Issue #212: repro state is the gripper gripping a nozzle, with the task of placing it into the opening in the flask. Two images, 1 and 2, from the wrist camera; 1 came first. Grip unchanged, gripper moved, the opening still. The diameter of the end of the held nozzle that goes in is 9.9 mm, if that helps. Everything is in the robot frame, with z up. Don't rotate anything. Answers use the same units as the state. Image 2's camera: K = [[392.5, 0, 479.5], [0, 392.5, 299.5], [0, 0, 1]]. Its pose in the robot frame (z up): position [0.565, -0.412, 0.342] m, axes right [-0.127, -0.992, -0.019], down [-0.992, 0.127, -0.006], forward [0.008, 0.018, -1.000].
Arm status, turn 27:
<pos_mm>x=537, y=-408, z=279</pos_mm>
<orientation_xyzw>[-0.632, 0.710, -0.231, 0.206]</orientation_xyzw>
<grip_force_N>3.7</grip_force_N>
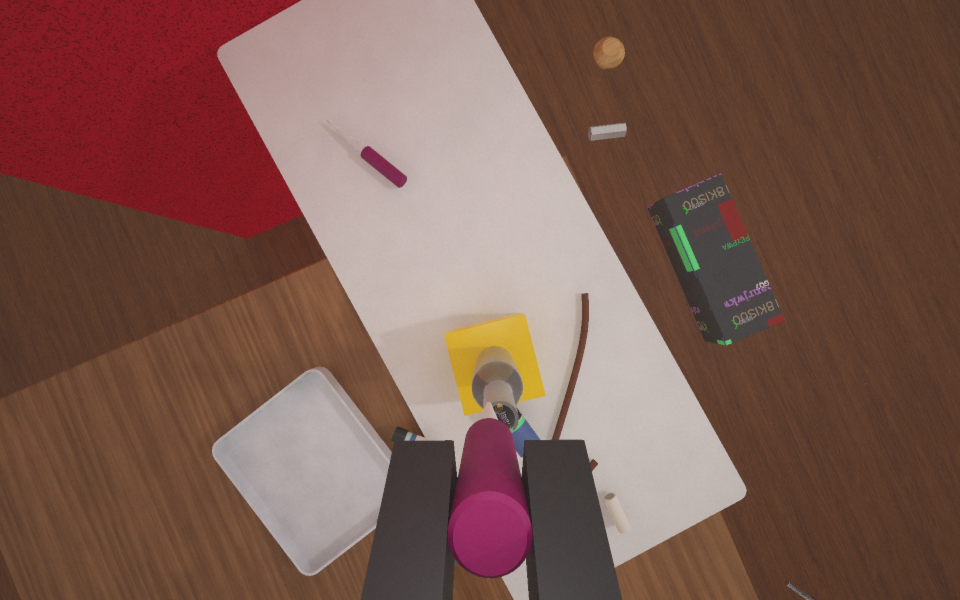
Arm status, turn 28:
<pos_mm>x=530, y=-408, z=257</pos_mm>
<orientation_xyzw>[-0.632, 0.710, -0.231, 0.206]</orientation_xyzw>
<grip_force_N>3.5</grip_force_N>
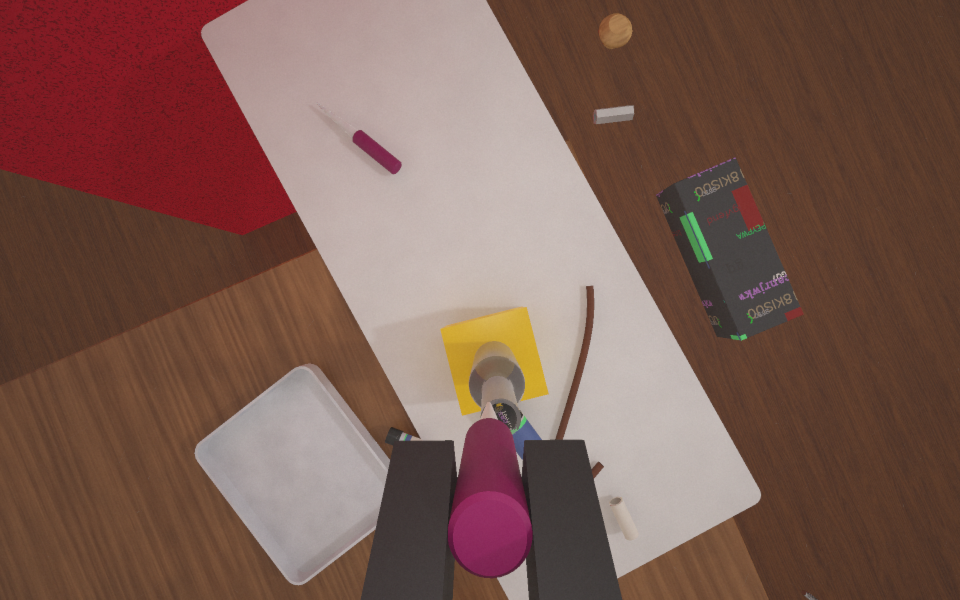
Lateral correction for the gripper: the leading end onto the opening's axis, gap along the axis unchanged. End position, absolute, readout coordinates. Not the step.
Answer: x=523, y=-412, z=257

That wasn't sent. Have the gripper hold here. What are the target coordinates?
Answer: x=530, y=-408, z=257

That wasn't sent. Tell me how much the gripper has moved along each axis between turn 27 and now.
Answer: x=-7, y=0, z=-22
